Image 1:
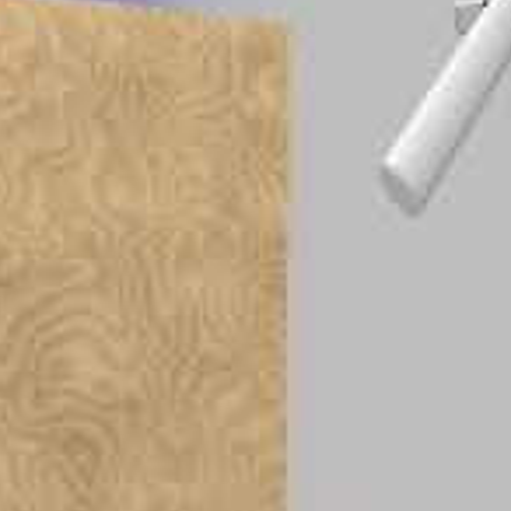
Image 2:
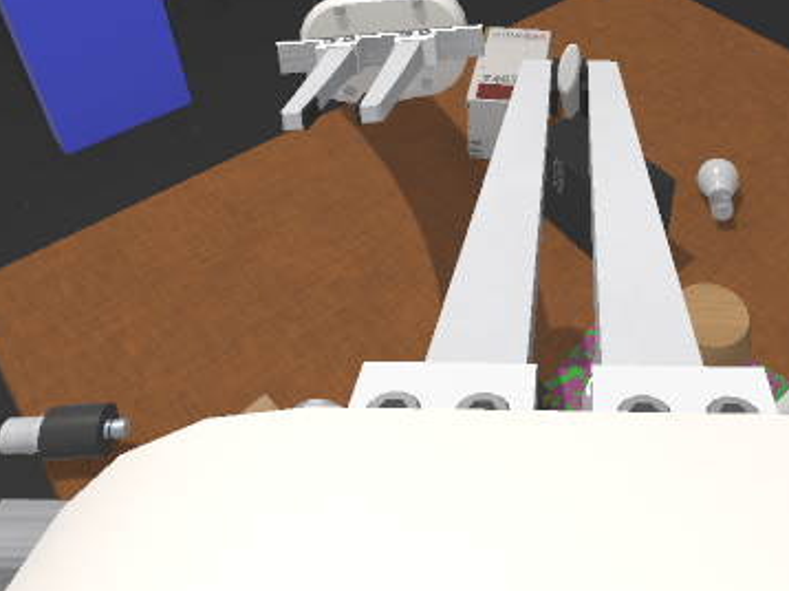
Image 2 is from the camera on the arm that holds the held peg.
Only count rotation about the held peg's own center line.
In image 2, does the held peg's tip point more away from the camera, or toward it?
Away
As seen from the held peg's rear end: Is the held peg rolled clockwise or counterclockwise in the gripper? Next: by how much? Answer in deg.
Clockwise, 9.4°
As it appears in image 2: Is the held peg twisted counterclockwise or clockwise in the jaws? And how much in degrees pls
Clockwise, 9.4°
